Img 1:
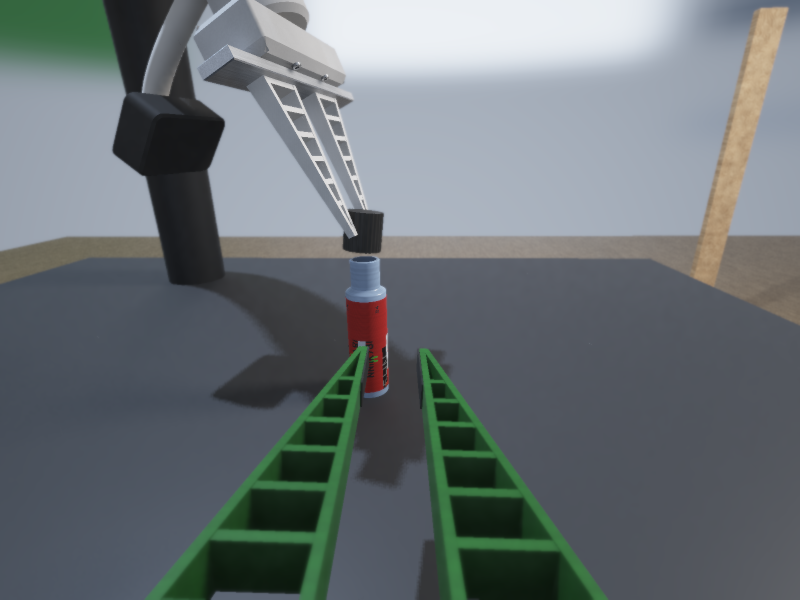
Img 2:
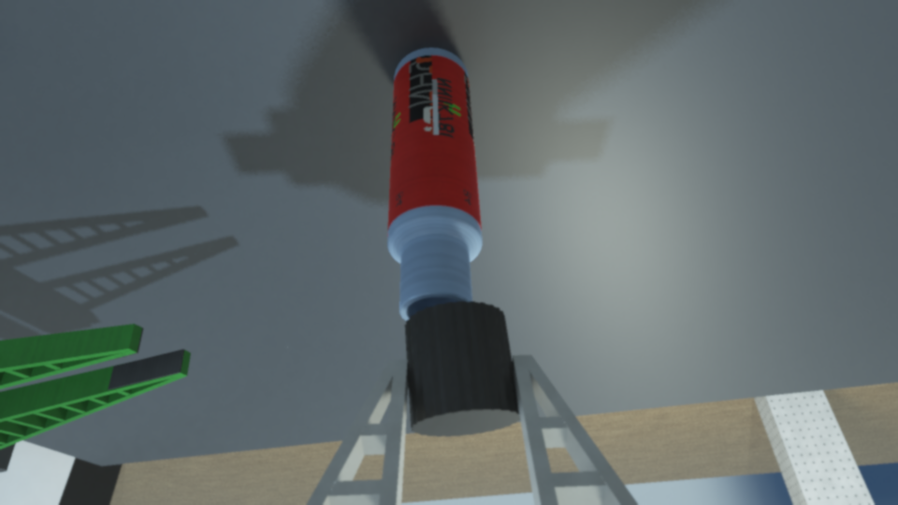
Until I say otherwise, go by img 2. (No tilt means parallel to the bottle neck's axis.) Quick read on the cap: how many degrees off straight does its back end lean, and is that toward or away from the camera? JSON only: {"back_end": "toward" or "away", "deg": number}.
{"back_end": "away", "deg": 5}
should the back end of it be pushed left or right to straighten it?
left
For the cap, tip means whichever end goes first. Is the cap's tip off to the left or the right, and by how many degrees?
The left, 4°
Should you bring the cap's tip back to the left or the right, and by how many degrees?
The right, 4°
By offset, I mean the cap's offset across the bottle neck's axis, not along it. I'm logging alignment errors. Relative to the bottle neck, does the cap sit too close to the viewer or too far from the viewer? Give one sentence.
It sits too close to the viewer.
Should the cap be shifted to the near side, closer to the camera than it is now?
No
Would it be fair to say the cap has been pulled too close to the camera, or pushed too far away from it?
pulled
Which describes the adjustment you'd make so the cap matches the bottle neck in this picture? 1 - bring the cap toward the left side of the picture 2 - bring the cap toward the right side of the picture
1
